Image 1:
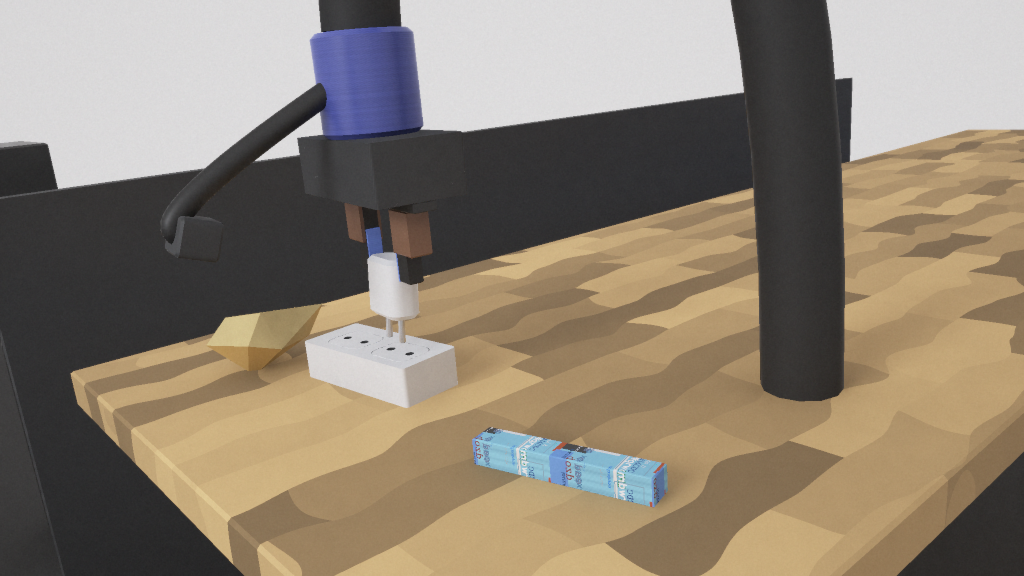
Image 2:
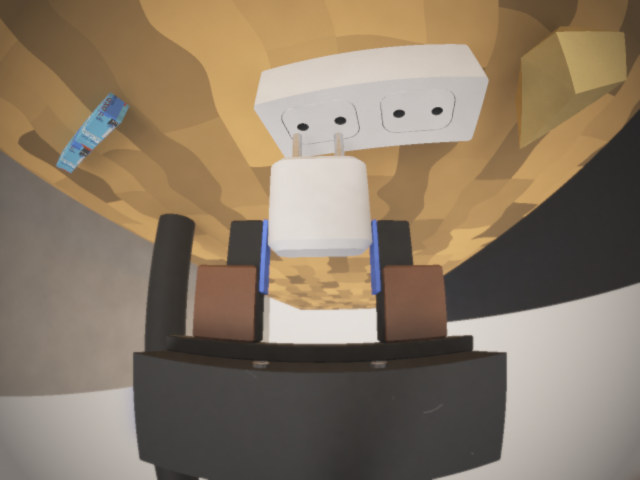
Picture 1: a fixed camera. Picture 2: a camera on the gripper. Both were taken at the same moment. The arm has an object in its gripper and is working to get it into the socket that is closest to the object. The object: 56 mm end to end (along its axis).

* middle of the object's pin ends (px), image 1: (396, 339)
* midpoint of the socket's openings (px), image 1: (400, 351)
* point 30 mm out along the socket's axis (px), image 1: (394, 308)
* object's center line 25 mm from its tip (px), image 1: (394, 302)
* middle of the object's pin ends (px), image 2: (317, 134)
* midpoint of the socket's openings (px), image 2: (321, 123)
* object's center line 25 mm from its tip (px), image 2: (318, 181)
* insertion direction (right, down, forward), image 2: [0.00, -0.95, 0.32]
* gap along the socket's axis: 9.4 mm
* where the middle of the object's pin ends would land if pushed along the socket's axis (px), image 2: (317, 120)
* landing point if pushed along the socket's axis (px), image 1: (397, 352)

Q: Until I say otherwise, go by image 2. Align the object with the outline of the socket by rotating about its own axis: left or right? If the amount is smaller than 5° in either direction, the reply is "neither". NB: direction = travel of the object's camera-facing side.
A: left

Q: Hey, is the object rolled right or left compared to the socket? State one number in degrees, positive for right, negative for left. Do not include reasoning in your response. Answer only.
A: +14

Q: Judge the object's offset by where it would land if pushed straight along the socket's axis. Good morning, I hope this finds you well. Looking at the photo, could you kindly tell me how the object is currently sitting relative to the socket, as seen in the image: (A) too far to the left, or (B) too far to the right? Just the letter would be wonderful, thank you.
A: A

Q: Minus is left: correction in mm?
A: 1.7 mm

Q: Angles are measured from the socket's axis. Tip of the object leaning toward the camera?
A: Yes

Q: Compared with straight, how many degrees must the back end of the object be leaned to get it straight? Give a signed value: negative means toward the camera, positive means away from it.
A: -5°

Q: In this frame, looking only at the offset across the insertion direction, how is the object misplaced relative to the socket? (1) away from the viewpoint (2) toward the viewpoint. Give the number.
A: 2

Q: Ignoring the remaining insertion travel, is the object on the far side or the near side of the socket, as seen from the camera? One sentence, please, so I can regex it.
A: It is on the near side.

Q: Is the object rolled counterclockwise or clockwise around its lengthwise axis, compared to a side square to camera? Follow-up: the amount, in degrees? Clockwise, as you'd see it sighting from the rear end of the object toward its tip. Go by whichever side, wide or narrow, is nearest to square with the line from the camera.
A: 0°

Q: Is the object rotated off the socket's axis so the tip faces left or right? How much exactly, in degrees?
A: left, 1°

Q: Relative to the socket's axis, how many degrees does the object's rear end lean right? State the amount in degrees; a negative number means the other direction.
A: +1

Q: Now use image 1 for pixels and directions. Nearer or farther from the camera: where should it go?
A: farther

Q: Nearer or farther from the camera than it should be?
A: nearer
